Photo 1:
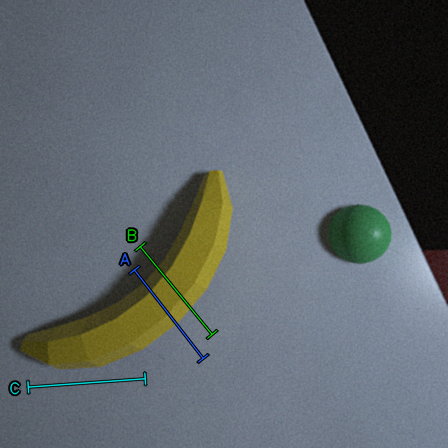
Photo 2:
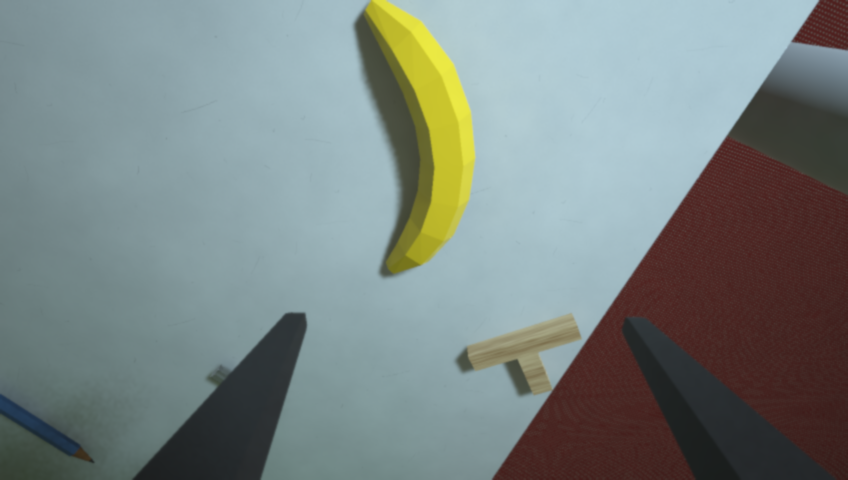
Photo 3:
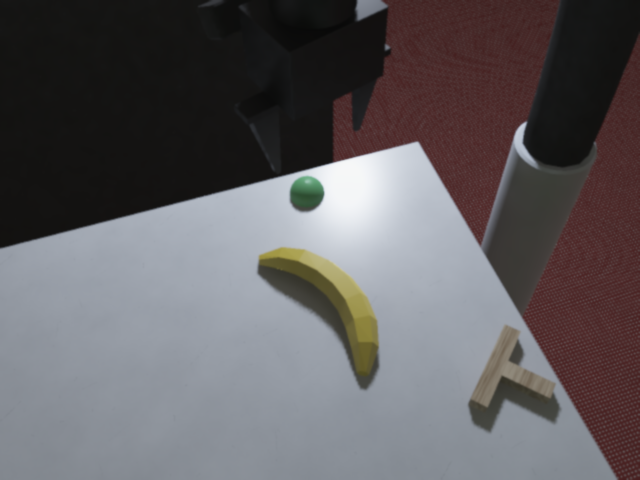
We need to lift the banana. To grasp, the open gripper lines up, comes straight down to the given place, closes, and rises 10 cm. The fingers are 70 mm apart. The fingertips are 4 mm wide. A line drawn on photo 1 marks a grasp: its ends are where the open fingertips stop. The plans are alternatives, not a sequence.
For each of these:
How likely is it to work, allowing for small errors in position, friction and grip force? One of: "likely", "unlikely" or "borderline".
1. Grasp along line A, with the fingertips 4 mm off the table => likely
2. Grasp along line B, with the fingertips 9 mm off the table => likely
